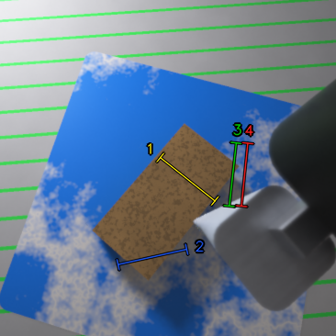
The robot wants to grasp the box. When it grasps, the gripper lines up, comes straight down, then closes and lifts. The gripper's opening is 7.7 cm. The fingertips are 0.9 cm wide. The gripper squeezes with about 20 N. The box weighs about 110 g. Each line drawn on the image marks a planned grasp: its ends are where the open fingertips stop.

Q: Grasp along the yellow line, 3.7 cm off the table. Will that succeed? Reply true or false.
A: false
